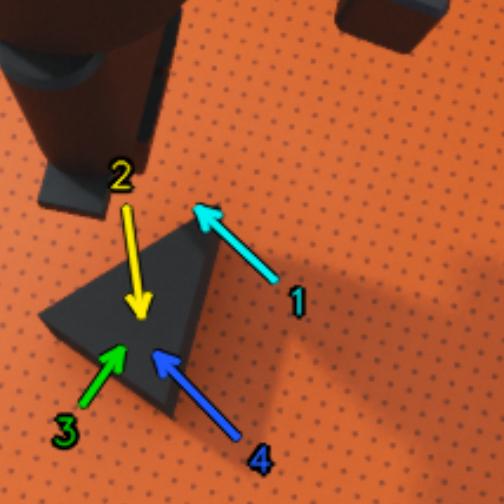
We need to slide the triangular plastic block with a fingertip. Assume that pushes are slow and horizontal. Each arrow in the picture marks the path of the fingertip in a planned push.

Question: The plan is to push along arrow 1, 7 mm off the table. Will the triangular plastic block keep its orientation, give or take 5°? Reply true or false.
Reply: false
